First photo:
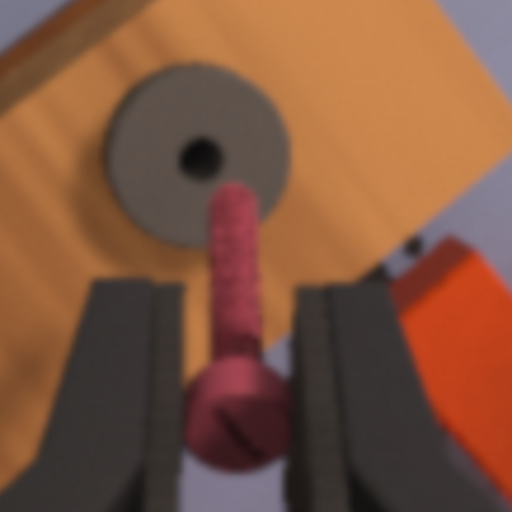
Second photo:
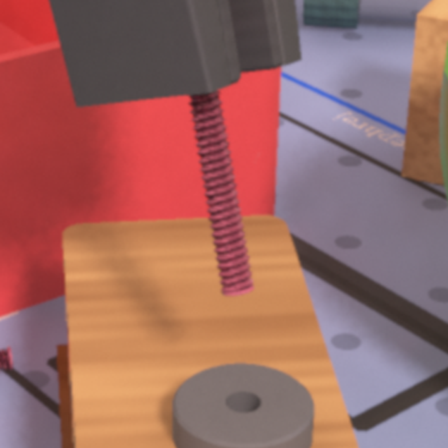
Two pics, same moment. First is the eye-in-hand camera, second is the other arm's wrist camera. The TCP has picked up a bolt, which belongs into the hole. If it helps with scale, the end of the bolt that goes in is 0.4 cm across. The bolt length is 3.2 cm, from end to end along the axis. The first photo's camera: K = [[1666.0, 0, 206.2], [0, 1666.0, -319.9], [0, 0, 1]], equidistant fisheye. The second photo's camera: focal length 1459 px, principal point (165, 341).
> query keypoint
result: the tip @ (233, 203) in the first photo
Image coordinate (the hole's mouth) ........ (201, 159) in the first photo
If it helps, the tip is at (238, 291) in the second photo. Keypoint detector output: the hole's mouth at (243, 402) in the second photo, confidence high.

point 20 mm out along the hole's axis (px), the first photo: (244, 199)
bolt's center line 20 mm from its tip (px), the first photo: (235, 335)
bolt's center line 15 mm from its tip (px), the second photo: (216, 164)
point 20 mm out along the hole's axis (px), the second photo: (248, 260)
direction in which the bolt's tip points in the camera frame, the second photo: [0.18, 0.95, 0.27]
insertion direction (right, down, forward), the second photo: [0.00, 0.83, 0.56]
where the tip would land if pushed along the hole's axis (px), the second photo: (235, 398)
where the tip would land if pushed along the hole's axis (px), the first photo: (200, 172)

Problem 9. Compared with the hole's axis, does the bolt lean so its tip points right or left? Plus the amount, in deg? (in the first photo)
10 deg right

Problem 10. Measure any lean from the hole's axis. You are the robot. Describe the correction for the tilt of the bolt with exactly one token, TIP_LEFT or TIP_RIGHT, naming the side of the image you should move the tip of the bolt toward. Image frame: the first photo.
TIP_LEFT

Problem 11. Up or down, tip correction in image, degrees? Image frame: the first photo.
Down 18°

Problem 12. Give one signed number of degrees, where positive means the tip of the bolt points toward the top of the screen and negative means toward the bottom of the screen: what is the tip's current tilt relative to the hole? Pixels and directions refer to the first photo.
18

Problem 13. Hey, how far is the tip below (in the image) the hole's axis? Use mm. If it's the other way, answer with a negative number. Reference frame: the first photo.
1.2

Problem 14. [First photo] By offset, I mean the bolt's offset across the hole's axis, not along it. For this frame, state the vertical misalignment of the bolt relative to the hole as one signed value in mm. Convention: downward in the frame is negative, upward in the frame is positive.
-1.2 mm

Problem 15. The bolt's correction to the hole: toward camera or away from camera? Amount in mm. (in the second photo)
Toward camera, 0.6 mm.
